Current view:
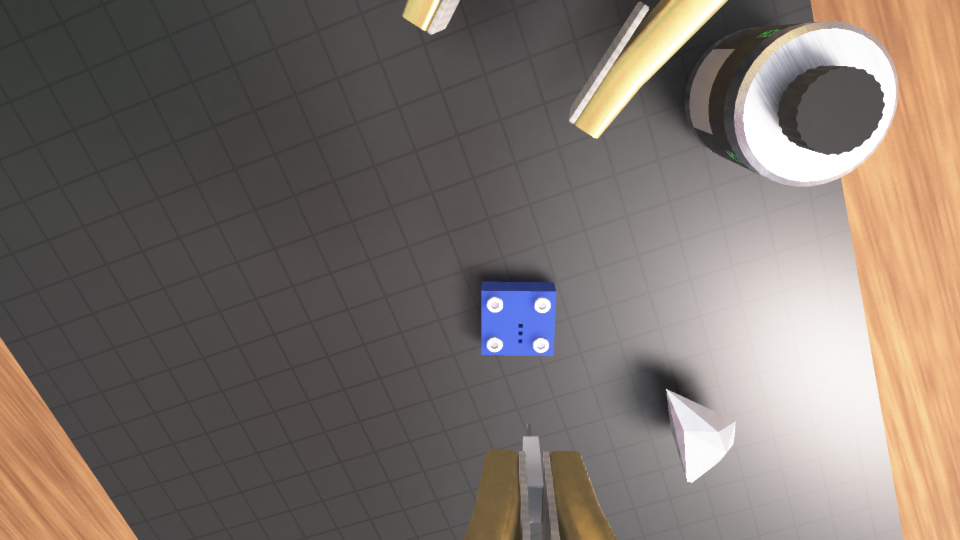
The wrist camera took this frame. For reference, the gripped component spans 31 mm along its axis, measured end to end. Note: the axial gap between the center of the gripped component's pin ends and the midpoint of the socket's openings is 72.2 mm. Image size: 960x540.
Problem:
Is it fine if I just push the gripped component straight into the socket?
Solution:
Yes. It's lined up and straight, so guide it straight in.
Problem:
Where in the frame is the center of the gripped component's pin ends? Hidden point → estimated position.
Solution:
(528, 435)
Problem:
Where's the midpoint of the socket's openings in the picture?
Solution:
(520, 333)
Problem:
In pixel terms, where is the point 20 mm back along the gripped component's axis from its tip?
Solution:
(532, 477)
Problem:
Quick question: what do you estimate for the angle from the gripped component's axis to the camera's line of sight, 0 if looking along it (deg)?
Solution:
34
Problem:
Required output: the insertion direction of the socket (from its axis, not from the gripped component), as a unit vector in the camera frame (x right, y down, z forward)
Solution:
[0.02, -0.34, 0.94]
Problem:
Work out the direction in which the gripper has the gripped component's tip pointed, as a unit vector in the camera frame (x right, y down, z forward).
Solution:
[0.02, -0.34, 0.94]
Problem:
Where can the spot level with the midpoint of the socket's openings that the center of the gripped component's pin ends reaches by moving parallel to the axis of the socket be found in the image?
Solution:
(520, 333)
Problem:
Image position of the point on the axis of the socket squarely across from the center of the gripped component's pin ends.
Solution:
(528, 435)
